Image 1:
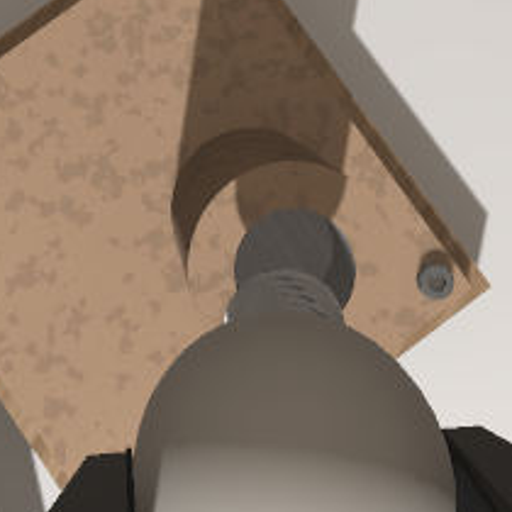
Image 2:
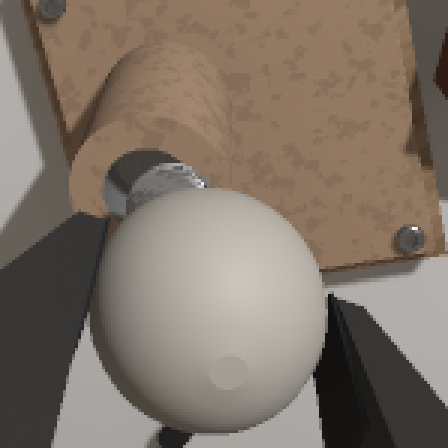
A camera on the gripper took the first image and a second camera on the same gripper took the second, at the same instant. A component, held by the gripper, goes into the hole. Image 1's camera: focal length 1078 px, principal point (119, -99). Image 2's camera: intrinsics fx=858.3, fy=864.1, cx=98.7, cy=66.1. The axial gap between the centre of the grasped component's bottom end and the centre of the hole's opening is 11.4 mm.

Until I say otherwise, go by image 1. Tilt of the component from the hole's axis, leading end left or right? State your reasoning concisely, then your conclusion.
Leading end at (285, 325)
30 mm back along its center line: (289, 443)
If it were straight, that would be at (327, 402)
The difference has a component of 38.3 px left
At about 8.99 px/mm, that's 38.3 / 8.99 = 4.3 mm
Its back end leans asin(4.3 / 30) = 8° that way, so its leading end points right
Answer: right

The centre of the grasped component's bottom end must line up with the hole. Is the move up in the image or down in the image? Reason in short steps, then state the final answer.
Leading end at (285, 325), hole at (294, 270)
Gap along the axis ≈ 11.4 mm
Pushed straight in, it lands at (273, 303)
Its miss has a component of 33.1 px down in the image
Scale that way ≈ 6.91 px/mm
Offset = 33.1 / 6.91 = 4.8 mm
Answer: up

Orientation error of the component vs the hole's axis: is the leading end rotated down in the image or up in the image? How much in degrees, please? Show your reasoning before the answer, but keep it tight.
Leading end at (285, 325)
30 mm back along its center line: (289, 443)
If it were straight, that would be at (327, 402)
The difference has a component of 42.7 px down in the image
At about 9.41 px/mm, that's 42.7 / 9.41 = 4.5 mm
Its back end leans asin(4.5 / 30) = 9° that way, so its leading end points up in the image
Answer: up, 9 degrees

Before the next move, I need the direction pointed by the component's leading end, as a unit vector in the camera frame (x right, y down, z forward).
[0.14, -0.05, 0.99]

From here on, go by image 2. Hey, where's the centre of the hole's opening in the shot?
(149, 192)

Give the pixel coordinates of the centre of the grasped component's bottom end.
(170, 205)

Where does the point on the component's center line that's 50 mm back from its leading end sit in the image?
(223, 357)

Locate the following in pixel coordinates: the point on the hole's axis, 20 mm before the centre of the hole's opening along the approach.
(139, 243)

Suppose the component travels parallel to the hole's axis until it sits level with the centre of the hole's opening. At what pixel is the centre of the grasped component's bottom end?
(173, 178)

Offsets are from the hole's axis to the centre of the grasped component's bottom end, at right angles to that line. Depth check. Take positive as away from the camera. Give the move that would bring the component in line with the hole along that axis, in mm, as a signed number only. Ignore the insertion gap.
+3.8

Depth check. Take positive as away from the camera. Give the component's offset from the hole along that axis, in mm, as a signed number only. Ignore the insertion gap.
-3.8

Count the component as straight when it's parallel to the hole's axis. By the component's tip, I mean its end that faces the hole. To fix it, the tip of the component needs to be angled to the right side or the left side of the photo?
It needs to be angled to the right side.

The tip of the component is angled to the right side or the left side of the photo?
It is angled to the left side.
